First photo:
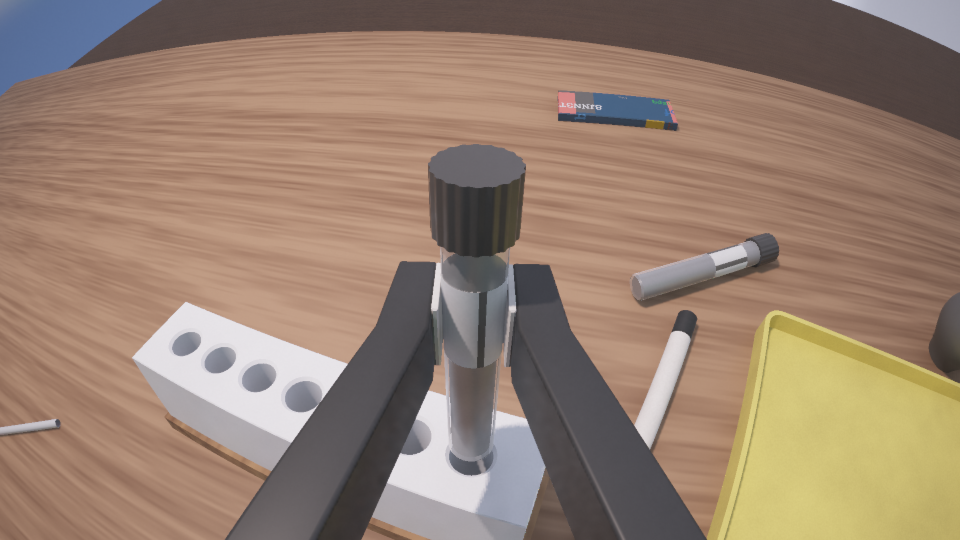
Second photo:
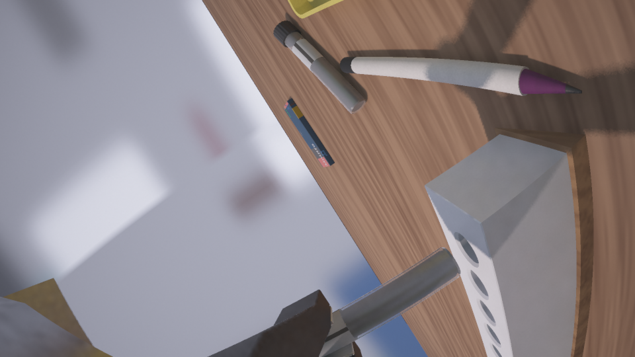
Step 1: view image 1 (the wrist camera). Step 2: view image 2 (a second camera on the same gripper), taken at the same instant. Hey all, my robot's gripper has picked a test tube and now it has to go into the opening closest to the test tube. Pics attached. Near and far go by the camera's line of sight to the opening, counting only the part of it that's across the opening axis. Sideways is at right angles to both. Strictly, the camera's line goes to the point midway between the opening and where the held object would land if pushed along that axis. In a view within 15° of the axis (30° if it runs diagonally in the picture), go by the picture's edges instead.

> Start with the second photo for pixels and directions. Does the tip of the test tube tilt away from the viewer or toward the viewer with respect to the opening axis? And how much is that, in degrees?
0°
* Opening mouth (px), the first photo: (471, 454)
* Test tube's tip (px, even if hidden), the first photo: (471, 443)
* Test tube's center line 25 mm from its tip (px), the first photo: (472, 394)
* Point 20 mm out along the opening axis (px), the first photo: (472, 419)
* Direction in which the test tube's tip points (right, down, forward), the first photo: [-0.02, 0.77, 0.63]
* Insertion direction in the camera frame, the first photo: [-0.02, 0.78, 0.63]
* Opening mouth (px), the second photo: (466, 249)
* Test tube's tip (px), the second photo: (451, 260)
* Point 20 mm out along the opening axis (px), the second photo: (421, 280)
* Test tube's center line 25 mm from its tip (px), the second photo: (393, 298)
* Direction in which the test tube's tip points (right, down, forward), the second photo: [0.86, -0.52, -0.01]
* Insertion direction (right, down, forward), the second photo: [0.86, -0.52, -0.01]
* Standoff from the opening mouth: 6.9 mm
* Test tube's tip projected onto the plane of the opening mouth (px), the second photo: (466, 250)
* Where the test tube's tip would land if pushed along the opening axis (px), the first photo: (470, 454)

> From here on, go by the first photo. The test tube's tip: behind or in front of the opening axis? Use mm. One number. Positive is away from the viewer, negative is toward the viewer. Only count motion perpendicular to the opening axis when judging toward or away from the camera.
-0.1
